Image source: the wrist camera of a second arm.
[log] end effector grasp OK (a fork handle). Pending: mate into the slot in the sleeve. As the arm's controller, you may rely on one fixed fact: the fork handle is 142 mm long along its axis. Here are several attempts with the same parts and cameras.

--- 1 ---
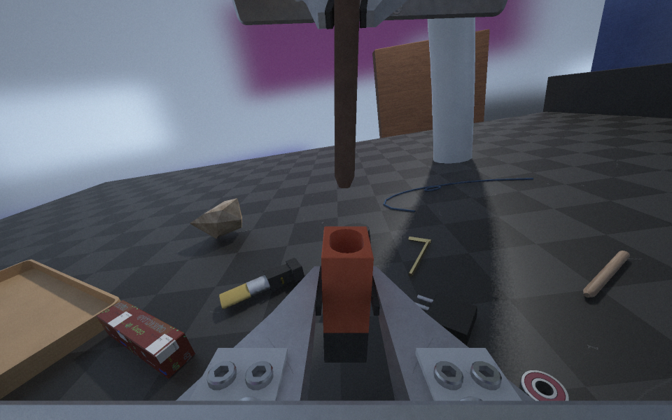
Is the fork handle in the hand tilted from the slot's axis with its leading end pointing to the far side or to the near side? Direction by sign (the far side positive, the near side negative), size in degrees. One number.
0
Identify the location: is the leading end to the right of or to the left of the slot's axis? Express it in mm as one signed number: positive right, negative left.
-1.1
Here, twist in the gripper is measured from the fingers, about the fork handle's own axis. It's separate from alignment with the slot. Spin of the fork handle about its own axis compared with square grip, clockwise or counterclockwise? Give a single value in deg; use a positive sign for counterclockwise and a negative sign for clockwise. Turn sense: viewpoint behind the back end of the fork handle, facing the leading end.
8
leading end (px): [344, 185]
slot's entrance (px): [346, 240]
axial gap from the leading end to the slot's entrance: 21.6 mm

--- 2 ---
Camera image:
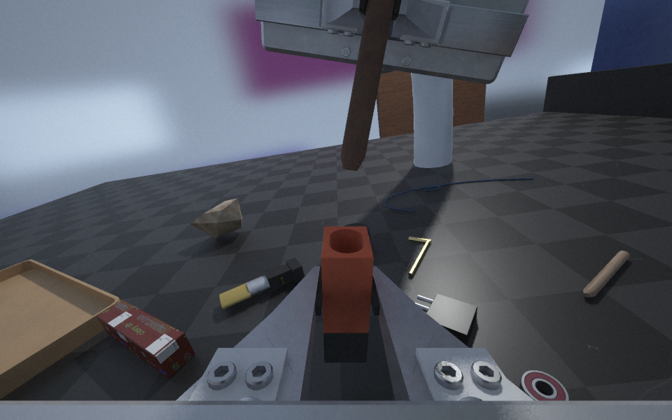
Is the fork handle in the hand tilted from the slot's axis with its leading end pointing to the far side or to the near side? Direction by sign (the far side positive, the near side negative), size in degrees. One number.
-18
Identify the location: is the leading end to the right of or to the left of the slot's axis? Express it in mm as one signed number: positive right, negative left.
0.8
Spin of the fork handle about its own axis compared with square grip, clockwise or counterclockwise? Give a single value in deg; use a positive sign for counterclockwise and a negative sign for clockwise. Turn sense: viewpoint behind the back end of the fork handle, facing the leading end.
13
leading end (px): [349, 169]
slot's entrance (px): [346, 240]
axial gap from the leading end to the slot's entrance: 29.4 mm

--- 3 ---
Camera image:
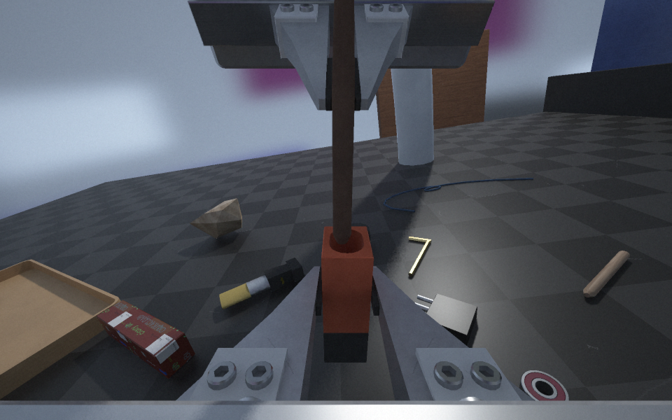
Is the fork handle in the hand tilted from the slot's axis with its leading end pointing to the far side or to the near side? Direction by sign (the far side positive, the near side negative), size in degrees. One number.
0
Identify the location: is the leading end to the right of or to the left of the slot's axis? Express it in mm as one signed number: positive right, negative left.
-1.7
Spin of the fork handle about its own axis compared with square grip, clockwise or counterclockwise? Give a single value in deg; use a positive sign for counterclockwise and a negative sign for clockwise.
0
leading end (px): [341, 239]
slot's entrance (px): [346, 240]
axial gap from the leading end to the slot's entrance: 0.2 mm

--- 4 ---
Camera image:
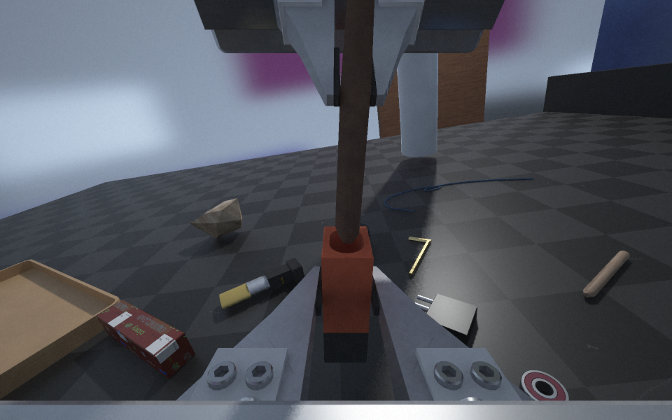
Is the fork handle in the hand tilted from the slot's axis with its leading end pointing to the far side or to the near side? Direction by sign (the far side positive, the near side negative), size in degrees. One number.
0
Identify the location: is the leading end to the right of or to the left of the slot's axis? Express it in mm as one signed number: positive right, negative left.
0.0
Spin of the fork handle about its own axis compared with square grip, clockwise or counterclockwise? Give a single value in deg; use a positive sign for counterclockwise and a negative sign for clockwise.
24
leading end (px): [346, 238]
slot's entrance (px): [346, 240]
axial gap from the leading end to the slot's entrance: 1.4 mm

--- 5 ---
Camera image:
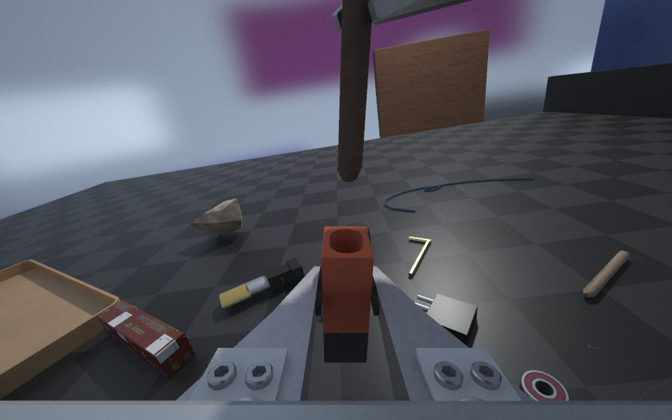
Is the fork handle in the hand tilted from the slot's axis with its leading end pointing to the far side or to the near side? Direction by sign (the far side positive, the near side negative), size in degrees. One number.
-1
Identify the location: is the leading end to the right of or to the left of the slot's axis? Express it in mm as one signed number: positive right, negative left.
0.7
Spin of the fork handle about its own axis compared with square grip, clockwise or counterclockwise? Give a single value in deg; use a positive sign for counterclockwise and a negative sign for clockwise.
25
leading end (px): [349, 179]
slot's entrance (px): [346, 240]
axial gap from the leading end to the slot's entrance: 23.0 mm

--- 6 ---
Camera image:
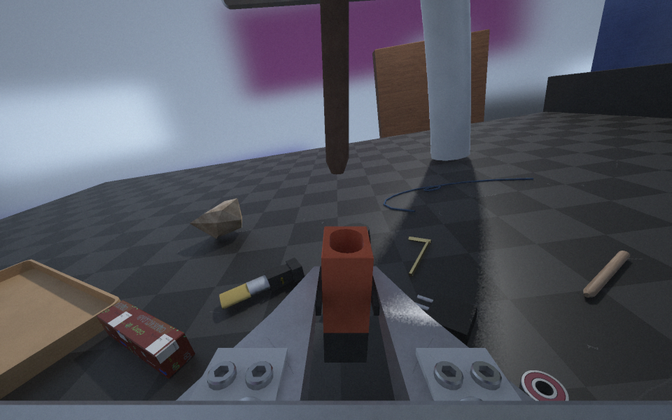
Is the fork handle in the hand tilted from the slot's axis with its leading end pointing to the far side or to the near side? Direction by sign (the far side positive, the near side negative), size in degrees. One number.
0
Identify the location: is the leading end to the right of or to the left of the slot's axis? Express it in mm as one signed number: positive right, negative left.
-3.2
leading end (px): [338, 171]
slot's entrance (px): [346, 240]
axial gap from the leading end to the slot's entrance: 28.2 mm

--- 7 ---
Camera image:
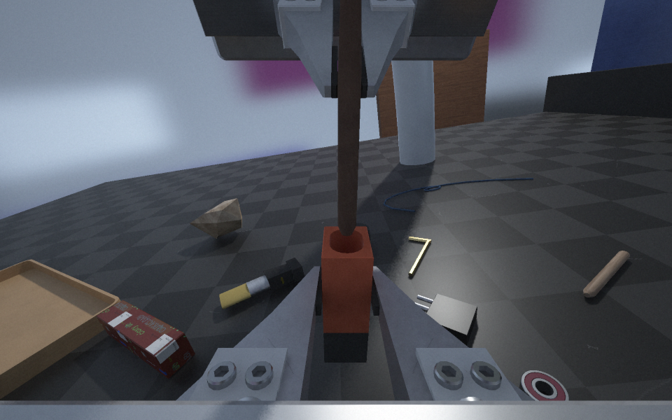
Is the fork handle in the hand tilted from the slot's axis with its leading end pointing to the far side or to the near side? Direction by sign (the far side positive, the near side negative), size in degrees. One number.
0
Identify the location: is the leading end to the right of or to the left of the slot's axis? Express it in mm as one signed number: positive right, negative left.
0.0
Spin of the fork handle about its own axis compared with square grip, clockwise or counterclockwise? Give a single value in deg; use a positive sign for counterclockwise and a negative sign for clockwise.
0
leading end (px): [346, 231]
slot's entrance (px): [346, 240]
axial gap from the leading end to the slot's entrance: 3.8 mm

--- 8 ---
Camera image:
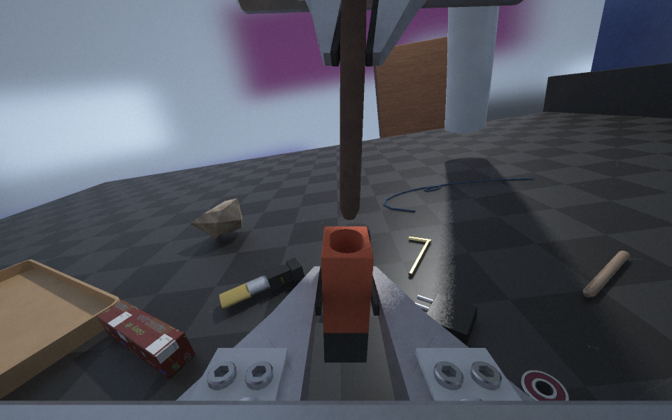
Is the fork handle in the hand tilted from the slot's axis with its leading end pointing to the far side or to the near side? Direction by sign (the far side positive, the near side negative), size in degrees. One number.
0
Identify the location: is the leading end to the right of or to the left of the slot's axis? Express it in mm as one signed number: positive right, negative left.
0.8
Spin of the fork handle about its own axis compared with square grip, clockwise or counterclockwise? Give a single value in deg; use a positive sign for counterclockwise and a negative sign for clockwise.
9
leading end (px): [349, 215]
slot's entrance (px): [346, 240]
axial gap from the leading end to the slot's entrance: 11.7 mm
